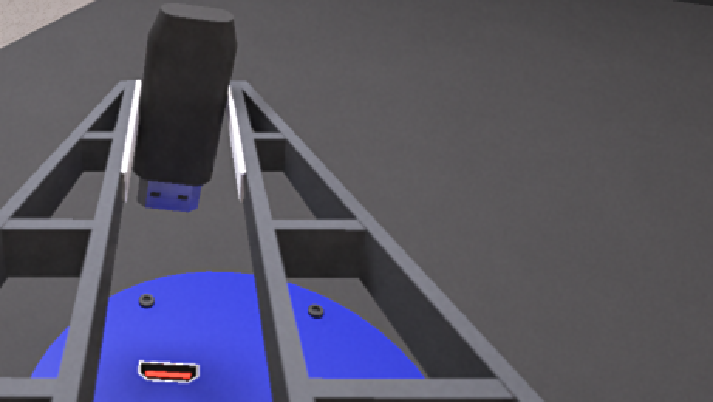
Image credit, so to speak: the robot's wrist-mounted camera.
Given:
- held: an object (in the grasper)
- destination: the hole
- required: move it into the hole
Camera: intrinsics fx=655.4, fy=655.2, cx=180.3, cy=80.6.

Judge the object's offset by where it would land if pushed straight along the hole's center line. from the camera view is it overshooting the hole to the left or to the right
to the left
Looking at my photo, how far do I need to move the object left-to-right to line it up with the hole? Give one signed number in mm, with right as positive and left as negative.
+2.7 mm
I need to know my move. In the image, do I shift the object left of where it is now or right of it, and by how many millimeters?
Right of it, 2.7 mm
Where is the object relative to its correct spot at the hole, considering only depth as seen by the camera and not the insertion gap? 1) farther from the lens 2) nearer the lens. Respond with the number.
1
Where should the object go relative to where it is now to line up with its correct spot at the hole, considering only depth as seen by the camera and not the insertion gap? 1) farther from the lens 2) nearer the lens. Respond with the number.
2
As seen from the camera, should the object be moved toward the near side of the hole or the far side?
near
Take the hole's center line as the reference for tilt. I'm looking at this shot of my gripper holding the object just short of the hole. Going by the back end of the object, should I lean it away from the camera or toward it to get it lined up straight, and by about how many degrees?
Away from the camera, 4°
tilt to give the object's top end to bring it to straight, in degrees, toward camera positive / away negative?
-4°
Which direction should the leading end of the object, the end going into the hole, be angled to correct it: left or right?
right
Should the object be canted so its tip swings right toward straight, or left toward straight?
Right
